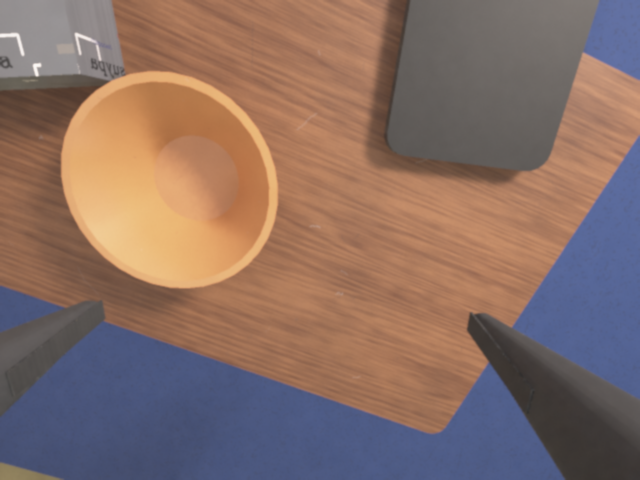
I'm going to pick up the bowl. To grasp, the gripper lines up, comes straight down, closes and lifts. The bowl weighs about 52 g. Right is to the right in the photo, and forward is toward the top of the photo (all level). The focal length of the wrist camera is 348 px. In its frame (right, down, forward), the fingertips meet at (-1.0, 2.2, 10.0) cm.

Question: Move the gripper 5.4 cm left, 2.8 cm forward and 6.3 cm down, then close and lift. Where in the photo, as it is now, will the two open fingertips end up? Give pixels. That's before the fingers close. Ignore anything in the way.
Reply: (58, 181) and (296, 188)

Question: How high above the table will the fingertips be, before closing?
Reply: 2.5 cm

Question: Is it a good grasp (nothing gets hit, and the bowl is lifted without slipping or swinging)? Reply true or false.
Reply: true

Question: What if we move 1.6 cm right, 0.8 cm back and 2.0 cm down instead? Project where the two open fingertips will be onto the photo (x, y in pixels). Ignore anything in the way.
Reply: (188, 301) and (488, 310)

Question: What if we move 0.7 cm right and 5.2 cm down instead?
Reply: (193, 250) and (437, 257)

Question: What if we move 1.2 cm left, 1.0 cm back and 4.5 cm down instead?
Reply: (145, 277) and (394, 285)

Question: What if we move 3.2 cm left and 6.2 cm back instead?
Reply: (46, 468) and (350, 479)
